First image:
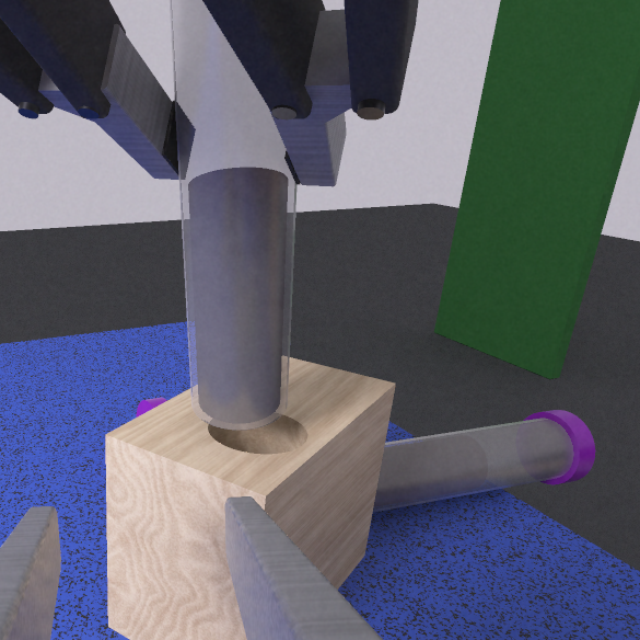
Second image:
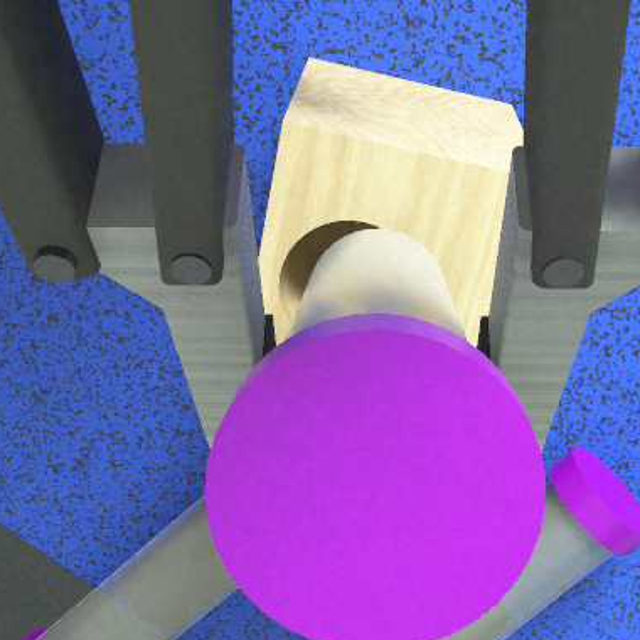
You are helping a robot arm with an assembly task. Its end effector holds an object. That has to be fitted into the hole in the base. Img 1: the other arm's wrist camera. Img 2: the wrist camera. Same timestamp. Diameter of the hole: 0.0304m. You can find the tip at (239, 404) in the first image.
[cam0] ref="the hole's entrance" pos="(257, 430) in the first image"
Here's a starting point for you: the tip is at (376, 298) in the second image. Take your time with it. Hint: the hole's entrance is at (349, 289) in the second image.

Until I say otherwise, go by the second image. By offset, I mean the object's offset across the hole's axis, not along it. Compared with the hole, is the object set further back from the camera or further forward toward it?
Further forward
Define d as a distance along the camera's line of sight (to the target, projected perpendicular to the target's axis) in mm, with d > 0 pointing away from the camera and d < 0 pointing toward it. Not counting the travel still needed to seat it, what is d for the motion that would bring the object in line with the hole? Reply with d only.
1.4
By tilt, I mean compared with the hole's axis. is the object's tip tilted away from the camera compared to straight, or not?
yes
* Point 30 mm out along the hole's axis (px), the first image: (265, 337)
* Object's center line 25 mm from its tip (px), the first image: (238, 332)
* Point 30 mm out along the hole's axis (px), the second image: (343, 344)
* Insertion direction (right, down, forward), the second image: [0.02, -0.49, 0.87]
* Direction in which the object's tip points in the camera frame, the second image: [0.01, -0.30, 0.95]
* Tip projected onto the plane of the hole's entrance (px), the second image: (377, 285)
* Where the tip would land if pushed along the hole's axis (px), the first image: (237, 427)
